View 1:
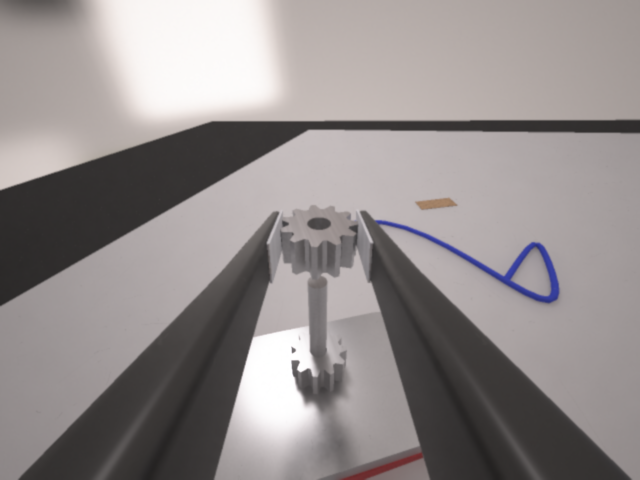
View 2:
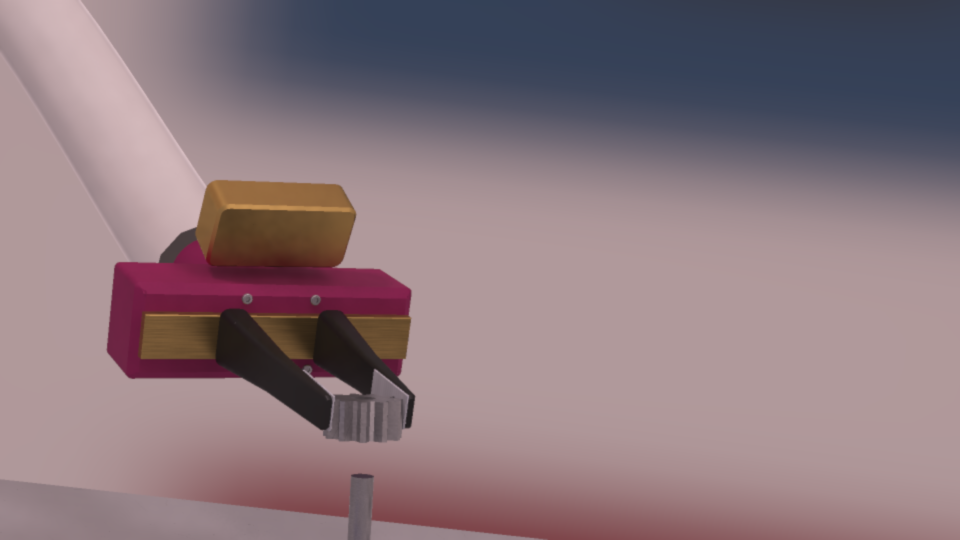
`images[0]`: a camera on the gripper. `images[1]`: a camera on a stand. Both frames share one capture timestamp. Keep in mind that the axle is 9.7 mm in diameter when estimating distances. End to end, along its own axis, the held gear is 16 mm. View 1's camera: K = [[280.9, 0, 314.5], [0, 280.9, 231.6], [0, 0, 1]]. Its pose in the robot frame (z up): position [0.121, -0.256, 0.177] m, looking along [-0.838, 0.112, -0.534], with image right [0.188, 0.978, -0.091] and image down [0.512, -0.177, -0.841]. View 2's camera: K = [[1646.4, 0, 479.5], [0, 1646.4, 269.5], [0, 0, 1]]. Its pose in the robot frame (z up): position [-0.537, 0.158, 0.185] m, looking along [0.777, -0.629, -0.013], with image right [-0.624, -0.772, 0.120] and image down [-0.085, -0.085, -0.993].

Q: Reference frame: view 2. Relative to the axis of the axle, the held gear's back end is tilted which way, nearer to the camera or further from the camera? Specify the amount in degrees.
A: further, 2°
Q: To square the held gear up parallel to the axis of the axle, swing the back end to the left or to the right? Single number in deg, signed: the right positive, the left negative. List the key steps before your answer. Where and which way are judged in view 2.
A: Leading end at (362, 437)
10 mm back along its center line: (363, 413)
If it were straight, that would be at (363, 413)
The difference has a component of 0.5 px to the left
At about 2.4 px/mm, that's 0.5 / 2.4 = 0.2 mm
Its back end leans asin(0.2 / 10) = 1° that way, so its leading end points to the right
Final answer: 1
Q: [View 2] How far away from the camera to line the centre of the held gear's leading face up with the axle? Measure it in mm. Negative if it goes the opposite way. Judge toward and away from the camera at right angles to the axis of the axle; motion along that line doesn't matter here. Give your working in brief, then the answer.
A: View 2: leading end at (362, 437), axle at (362, 476)
View 1: leading end at (319, 254), axle at (317, 281)
Let g be the gap along the axis, d the offset away from view 2's camera, and s the offset to the right in view 2
s ≈ -0.9 mm
In view 2 it looks 16.0 mm out along the axis: 0.98 g + 0.19 d = 16.0
In view 1 it looks 12.1 mm out along the axis: 0.75 g - 0.6 d + 0.27 s = 12.1
Solving: g = 16.4 mm, d = -0.1 mm
Final answer: 0.1
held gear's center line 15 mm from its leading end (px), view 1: (319, 226)
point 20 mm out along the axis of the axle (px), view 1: (317, 247)
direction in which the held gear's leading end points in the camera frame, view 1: [0.01, 0.83, 0.55]
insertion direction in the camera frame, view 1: [0.01, 0.85, 0.52]
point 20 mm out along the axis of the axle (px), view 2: (365, 428)
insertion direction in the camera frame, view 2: [-0.06, 1.00, 0.07]
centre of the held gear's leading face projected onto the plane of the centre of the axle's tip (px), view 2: (360, 475)
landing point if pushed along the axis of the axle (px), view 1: (319, 282)
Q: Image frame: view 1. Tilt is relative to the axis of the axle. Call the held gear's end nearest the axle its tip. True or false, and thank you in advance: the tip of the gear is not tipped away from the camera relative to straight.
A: False
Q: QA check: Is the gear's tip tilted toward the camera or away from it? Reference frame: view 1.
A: The tip is tilted 2° away from the camera.
